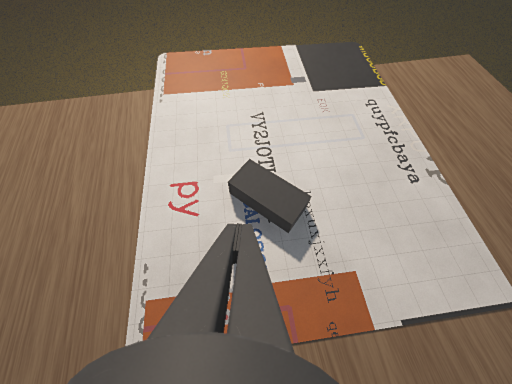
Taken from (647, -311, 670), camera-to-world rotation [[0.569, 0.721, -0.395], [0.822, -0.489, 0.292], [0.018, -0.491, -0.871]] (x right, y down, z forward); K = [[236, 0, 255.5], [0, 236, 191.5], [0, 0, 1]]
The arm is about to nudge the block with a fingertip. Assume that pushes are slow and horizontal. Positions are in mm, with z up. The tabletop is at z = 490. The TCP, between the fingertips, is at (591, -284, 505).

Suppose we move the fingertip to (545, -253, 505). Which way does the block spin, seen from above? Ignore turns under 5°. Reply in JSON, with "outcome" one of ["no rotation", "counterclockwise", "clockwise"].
{"outcome": "clockwise"}
